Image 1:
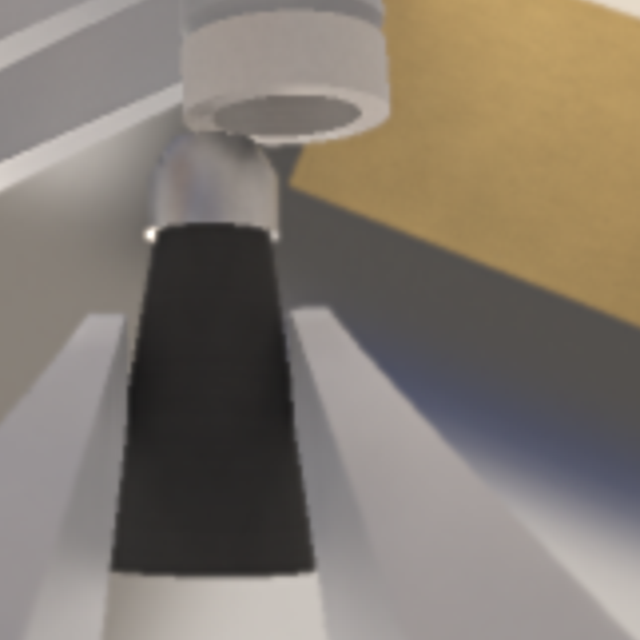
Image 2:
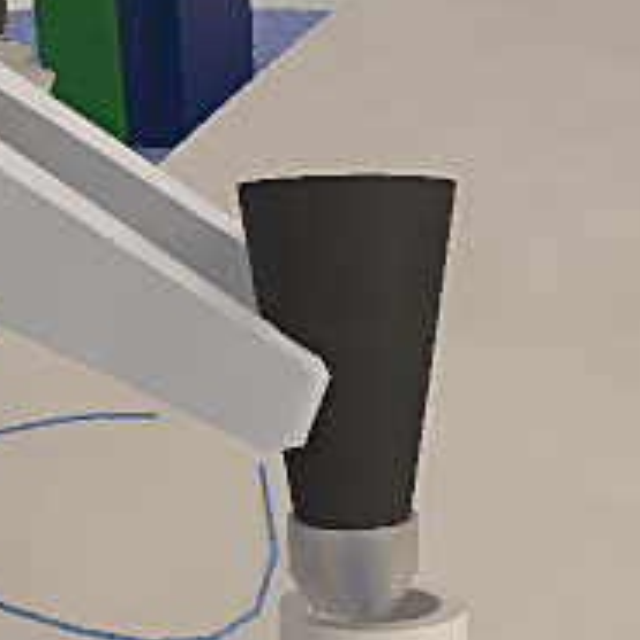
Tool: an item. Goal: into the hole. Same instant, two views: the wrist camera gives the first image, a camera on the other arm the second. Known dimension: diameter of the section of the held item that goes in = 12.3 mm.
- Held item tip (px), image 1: [213, 143]
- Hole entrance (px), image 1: [286, 117]
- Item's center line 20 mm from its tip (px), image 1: [210, 354]
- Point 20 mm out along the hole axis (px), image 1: [294, 329]
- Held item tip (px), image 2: [353, 604]
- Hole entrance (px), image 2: [372, 602]
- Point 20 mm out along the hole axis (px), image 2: [374, 408]
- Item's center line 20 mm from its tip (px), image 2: [350, 397]
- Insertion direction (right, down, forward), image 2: [0.00, 0.97, 0.23]
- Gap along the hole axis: 2 mm
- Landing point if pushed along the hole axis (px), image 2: [353, 622]
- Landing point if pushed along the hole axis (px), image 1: [212, 124]
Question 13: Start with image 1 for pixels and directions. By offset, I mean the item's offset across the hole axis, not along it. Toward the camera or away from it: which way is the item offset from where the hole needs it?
Away
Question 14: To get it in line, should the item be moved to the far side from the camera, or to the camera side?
To the camera side, 2 mm.
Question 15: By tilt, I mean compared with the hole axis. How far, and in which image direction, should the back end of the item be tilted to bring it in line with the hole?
2° to the right
